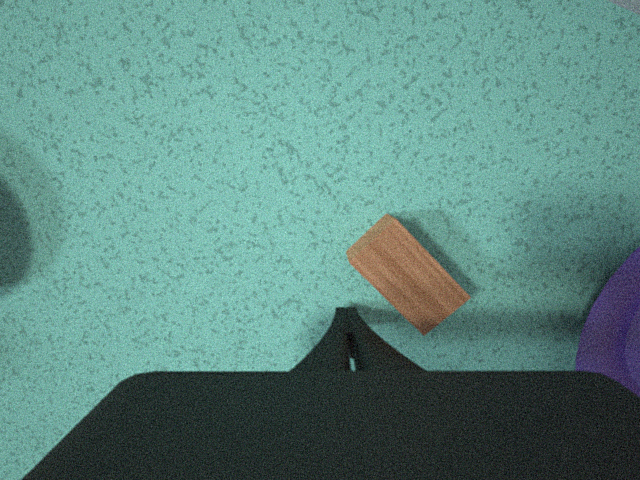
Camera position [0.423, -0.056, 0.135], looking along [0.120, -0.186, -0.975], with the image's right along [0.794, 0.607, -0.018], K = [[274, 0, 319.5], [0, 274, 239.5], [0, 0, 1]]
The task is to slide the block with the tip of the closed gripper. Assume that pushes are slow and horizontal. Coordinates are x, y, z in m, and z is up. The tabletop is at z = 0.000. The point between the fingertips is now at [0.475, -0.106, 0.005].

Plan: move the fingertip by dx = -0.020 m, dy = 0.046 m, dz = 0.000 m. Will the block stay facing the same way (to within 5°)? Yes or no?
No

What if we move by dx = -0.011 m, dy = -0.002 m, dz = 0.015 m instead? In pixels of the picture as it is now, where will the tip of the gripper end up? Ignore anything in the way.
[327, 323]

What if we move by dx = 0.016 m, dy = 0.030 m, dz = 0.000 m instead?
[406, 293]

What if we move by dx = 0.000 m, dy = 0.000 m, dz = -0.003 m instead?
[345, 315]
